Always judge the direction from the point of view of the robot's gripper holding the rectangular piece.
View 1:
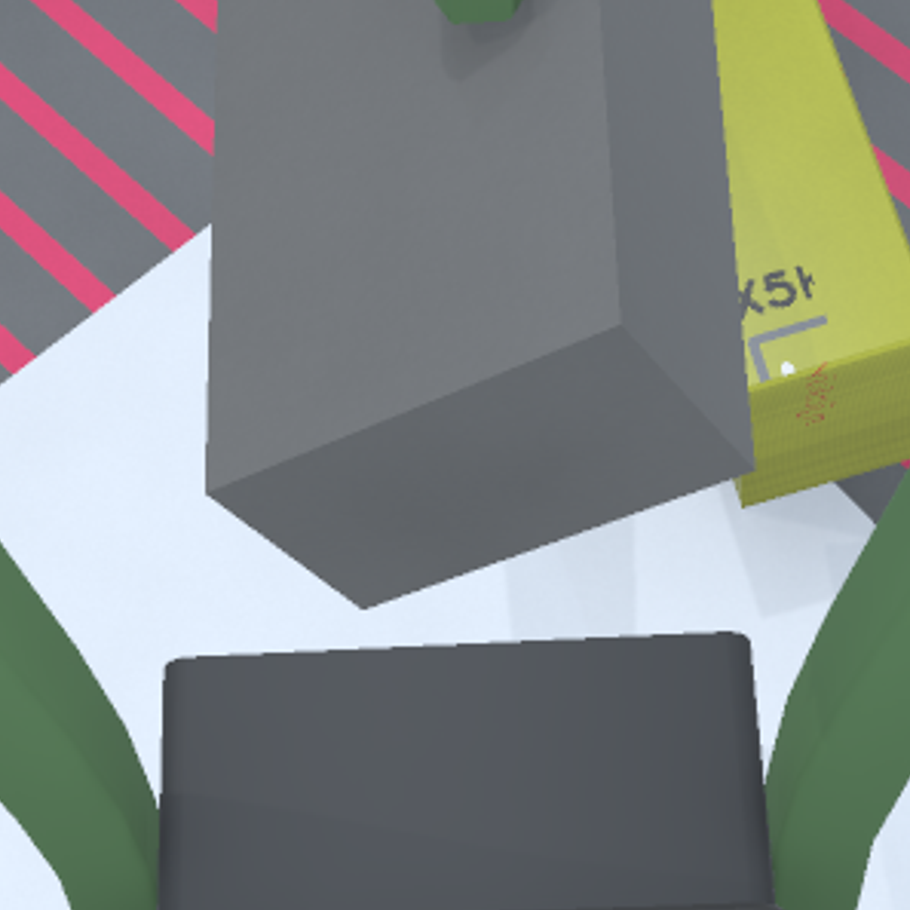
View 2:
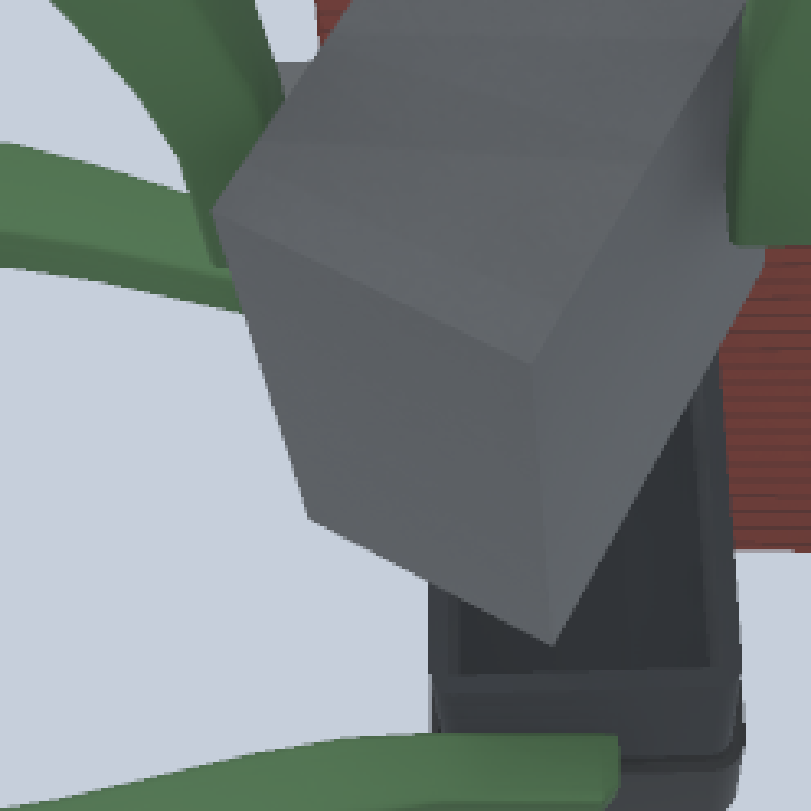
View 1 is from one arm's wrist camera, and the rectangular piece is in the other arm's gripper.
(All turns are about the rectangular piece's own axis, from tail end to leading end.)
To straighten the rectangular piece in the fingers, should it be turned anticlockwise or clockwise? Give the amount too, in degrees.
30° anticlockwise
